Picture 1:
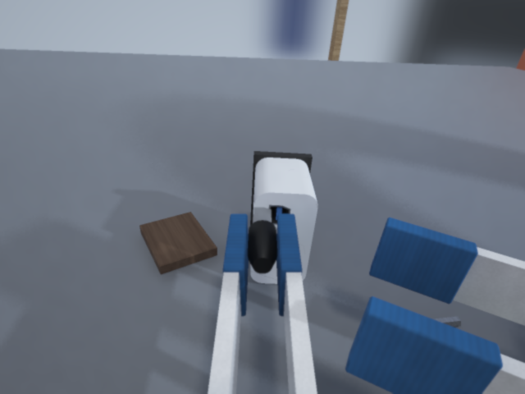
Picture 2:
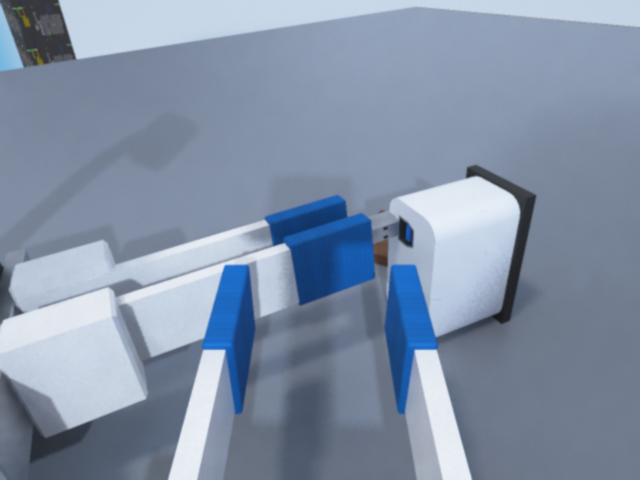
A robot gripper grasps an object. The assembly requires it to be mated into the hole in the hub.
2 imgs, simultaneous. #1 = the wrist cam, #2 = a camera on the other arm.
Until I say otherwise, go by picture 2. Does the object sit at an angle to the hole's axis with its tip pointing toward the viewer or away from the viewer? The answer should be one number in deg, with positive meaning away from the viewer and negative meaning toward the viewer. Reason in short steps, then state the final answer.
If it were straight, the object would be seen about 62° from end-on
It's seen about 63° from end-on
Its tail end leans 63 - 62 = 1° away from the viewer, so its tip points toward the viewer
So: -1

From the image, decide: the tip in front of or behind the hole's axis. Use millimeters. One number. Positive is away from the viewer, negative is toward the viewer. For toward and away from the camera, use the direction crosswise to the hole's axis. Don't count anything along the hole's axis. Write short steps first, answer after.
Picture 2: tip at (394, 224), hole at (405, 233)
Picture 1: tip at (262, 214), hole at (279, 215)
Let g be the gap along the axis, d the offset away from picture 2's camera, and s the offset downward in picture 2
s ≈ -4.4 mm
In picture 2 it looks 3.1 mm out along the axis: 0.87 g + 0.49 d + 0.01 s = 3.1
In picture 1 it looks -7.1 mm across the axis (right is positive): -0.89 d + 0.45 s = -7.1
Solving: g = 0.4 mm, d = 5.8 mm
So: +5.8
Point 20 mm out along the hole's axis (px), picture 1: (281, 244)
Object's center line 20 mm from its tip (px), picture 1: (262, 245)
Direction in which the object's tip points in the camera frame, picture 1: [0.00, -0.56, 0.83]
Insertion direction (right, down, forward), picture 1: [0.00, -0.52, 0.85]
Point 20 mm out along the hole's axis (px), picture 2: (355, 248)
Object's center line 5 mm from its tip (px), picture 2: (382, 228)
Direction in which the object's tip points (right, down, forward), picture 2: [0.90, -0.30, 0.31]
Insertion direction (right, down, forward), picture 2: [0.91, -0.26, 0.33]
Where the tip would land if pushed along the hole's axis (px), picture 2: (394, 223)
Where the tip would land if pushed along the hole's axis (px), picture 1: (262, 214)
